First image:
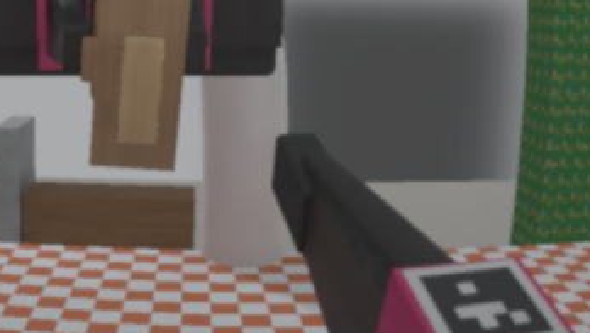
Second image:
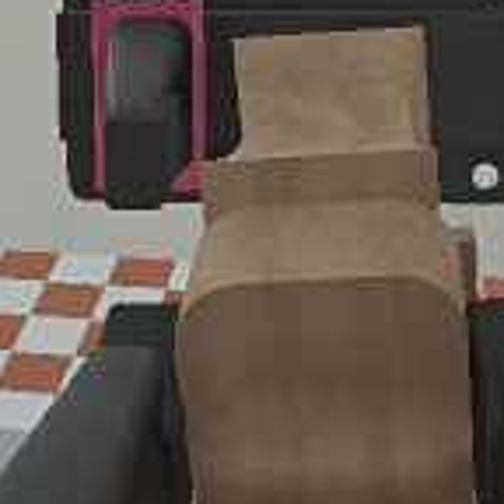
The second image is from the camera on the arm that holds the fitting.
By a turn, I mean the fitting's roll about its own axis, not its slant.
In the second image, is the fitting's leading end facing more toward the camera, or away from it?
Away
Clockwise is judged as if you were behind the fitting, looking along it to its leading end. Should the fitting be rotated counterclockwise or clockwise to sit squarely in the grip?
Clockwise
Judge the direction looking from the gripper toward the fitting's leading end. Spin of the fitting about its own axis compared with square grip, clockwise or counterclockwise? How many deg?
4° counterclockwise
